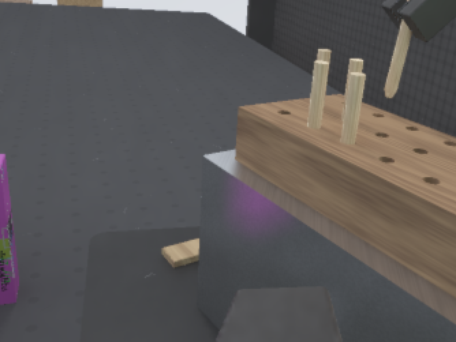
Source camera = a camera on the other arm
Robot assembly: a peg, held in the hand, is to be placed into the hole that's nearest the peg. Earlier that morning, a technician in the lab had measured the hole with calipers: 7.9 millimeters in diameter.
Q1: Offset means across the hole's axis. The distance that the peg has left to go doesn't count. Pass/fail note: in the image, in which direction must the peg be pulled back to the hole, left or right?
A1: Left

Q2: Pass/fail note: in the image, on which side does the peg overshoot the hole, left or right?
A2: Right

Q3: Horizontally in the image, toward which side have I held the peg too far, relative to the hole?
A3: The right.

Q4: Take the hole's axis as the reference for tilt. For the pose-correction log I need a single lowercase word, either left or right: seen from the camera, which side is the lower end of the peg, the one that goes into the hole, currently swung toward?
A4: left

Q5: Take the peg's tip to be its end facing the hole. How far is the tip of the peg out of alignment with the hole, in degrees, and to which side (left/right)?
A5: 5 degrees, left

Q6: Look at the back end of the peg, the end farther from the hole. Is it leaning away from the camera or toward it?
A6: Away

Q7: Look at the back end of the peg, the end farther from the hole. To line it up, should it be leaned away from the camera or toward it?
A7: Toward it

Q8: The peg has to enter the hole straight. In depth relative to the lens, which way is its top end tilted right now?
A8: Away from the lens
